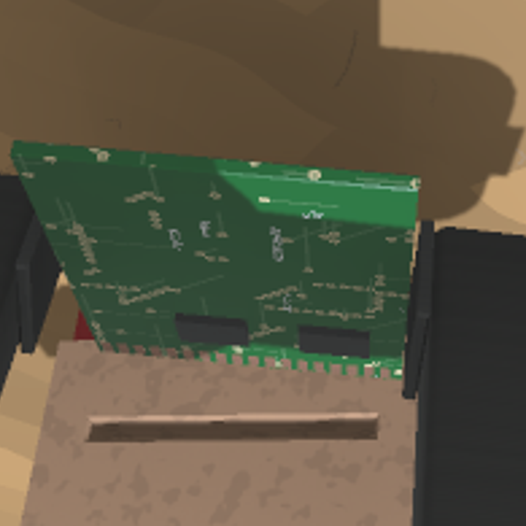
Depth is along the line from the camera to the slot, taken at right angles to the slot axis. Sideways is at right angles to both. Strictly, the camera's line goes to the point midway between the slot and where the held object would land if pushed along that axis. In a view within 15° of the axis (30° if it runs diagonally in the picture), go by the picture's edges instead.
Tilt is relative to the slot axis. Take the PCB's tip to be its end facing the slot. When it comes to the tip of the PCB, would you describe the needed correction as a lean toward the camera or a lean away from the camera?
Toward

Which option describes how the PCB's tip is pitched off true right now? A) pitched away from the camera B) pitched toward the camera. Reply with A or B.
A

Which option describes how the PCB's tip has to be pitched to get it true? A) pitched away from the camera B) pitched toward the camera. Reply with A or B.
B

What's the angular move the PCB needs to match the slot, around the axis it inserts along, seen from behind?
2 degrees counterclockwise

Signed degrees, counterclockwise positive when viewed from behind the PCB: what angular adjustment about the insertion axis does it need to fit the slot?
+2

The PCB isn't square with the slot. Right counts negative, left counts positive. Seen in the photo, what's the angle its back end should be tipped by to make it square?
5°

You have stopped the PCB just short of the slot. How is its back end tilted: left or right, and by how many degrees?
Right, 5°

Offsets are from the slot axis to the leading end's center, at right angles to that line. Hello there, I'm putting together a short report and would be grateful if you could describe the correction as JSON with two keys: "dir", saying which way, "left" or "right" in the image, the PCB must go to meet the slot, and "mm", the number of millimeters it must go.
{"dir": "left", "mm": 6.4}

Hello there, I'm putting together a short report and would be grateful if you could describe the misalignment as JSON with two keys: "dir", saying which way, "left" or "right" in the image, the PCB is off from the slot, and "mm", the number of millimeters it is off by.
{"dir": "right", "mm": 6.4}

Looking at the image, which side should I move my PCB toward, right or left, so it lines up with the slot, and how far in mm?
Left, 6.4 mm
